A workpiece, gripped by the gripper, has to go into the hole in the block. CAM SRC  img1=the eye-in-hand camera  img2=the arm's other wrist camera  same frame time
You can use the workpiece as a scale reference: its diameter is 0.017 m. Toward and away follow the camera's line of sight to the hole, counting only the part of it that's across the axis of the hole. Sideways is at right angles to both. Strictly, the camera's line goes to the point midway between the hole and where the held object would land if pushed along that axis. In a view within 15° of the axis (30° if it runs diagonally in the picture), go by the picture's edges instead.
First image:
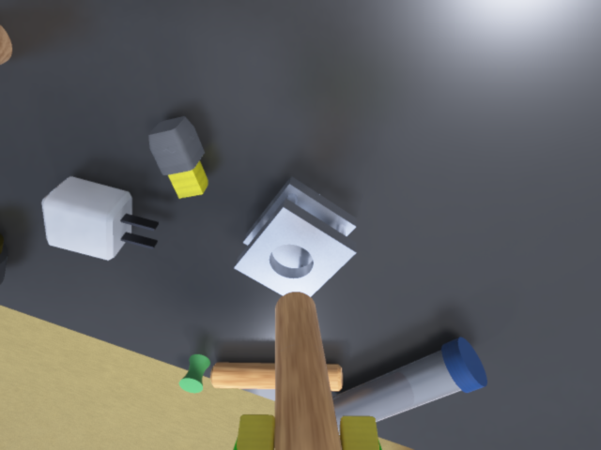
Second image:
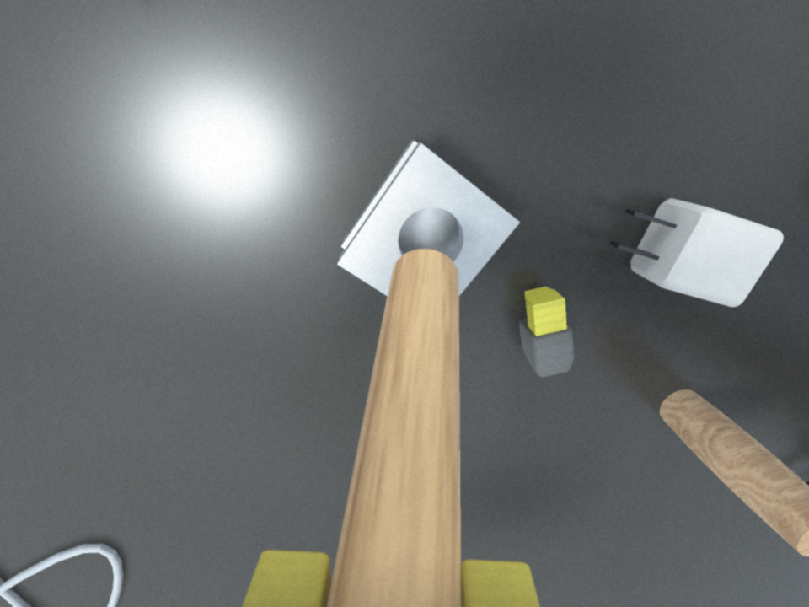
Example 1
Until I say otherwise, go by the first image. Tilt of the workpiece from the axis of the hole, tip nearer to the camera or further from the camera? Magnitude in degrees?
19° further
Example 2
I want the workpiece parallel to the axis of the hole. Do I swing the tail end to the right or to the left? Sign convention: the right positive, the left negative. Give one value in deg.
-6
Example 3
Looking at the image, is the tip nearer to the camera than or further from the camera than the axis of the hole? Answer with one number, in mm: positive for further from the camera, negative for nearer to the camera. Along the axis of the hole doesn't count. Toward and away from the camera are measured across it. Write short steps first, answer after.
The first image: tip at (295, 307), hole at (291, 262)
The second image: tip at (425, 272), hole at (431, 240)
Let g be the gap along the axis, d the offset away from the first image's camera, and s the offset to the right in the first image
s ≈ 5.4 mm
In the first image it looks 18.5 mm out along the axis: 0.65 g + 0.76 d - 0.02 s = 18.5
In the second image it looks 6.5 mm out along the axis: 0.29 g - 0.76 d - 0.59 s = 6.5
Solving: g = 30.1 mm, d = -1.3 mm
Final answer: -1.3
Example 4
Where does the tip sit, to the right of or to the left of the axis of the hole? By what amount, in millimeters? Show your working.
Tip at (295, 307), hole at (291, 262)
Gap along the axis ≈ 29.8 mm
Pushed straight in, it lands at (302, 262)
Its miss has a component of 11.1 px to the right
Scale that way ≈ 2.08 px/mm
Offset = 11.1 / 2.08 = 5.3 mm
Final answer: 5.3 mm right
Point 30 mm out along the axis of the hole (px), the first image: (282, 307)
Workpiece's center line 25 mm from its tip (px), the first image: (298, 340)
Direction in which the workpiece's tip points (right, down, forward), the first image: [-0.05, -0.30, 0.95]
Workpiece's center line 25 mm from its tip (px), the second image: (418, 342)
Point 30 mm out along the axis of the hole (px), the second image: (446, 270)
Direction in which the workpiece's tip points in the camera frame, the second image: [0.10, -0.66, 0.75]
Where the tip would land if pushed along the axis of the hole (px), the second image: (414, 241)
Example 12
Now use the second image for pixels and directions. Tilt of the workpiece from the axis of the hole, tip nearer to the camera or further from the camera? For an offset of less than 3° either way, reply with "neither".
Nearer
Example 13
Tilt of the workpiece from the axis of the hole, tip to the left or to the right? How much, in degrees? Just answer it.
16° right
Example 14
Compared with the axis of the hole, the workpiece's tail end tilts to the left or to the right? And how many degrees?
16° left
